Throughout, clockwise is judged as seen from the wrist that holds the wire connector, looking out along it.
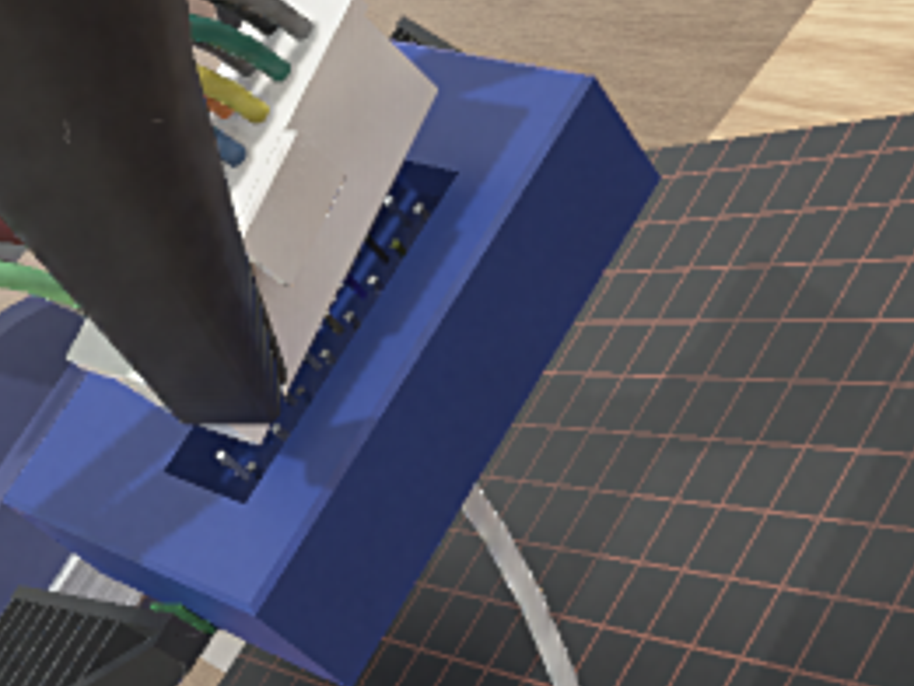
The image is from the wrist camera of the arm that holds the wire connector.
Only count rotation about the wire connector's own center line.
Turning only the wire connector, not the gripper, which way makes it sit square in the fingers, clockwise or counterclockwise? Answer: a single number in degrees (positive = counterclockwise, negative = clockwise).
27

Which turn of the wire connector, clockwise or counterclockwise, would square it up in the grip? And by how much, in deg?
counterclockwise, 27°
